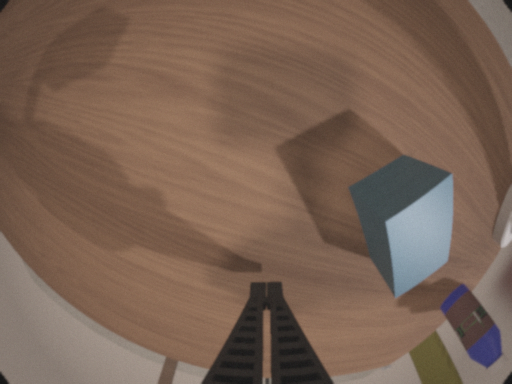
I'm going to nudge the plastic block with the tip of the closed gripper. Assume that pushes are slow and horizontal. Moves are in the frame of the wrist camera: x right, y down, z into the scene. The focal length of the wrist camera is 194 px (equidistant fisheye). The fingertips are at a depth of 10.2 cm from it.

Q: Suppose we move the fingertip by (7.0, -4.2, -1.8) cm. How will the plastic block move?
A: It slides, and turns clockwise by about 25° (seen from above).
